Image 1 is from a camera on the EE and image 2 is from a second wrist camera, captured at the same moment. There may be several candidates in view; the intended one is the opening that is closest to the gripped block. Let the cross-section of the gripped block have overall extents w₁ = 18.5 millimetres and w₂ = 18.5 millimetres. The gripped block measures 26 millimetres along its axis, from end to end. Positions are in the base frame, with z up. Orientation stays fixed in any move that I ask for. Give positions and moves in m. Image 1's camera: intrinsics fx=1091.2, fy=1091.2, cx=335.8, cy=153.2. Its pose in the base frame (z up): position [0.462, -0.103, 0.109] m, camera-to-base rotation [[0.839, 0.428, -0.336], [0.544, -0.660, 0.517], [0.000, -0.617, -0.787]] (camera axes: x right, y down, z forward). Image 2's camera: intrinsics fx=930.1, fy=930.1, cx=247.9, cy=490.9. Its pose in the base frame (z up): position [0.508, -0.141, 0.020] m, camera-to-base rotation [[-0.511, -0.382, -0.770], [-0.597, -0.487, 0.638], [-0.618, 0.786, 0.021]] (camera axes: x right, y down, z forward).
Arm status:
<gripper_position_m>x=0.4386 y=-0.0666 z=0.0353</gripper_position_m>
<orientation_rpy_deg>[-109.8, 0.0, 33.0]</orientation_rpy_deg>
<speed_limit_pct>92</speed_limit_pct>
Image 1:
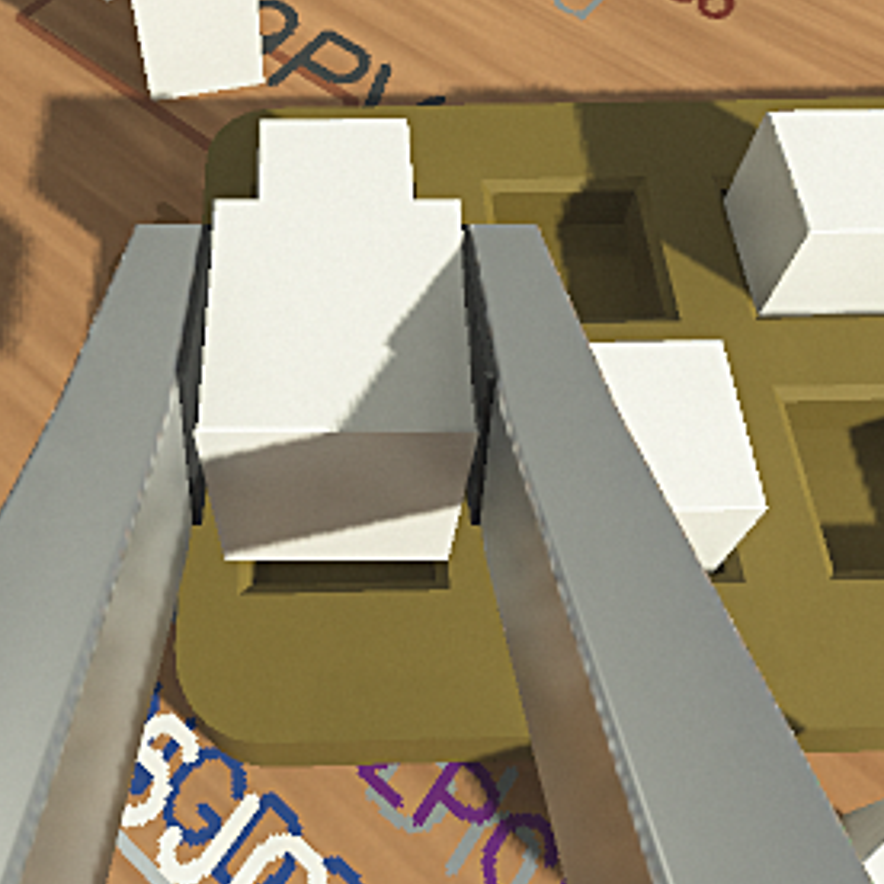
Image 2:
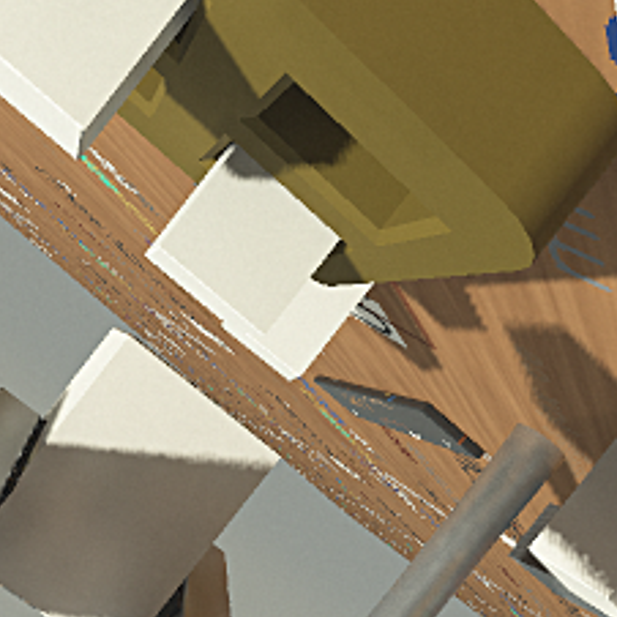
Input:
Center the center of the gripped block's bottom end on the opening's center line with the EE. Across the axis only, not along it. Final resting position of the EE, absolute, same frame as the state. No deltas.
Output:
x=0.4347 y=-0.0596 z=0.0353
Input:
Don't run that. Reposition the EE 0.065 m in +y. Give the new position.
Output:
x=0.4386 y=-0.0016 z=0.0353
